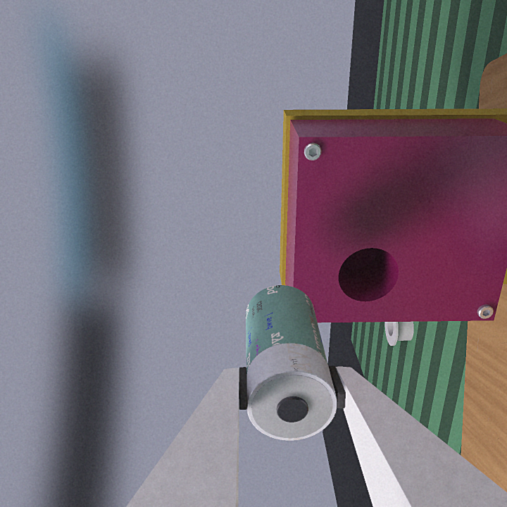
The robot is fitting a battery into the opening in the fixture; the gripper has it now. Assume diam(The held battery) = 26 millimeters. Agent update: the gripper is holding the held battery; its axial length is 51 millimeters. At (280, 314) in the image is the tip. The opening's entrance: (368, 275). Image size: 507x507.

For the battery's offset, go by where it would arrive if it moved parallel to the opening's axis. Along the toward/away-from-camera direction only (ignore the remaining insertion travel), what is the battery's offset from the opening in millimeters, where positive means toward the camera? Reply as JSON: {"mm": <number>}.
{"mm": 14.2}
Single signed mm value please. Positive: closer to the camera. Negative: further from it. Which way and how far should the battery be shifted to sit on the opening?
-14.2
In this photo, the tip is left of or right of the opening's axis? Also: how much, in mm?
38.9 mm left
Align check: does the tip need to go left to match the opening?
No
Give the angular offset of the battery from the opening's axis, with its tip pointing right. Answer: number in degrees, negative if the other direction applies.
0.0
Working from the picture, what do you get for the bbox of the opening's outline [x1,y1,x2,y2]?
[338, 248, 398, 301]
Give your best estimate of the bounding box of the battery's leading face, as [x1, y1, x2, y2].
[246, 284, 314, 342]
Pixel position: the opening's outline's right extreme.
(398, 266)
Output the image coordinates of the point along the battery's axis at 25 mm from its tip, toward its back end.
(285, 354)
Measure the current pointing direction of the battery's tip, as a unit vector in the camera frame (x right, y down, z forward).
[-0.02, -0.43, 0.90]
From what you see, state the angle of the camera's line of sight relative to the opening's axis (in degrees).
30.9
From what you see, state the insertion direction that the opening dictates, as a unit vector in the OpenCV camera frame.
[-0.02, -0.43, 0.90]
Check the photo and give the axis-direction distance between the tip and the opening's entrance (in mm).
33.0
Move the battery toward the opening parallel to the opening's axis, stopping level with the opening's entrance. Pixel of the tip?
(274, 274)
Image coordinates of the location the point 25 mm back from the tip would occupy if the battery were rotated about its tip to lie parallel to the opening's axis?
(285, 354)
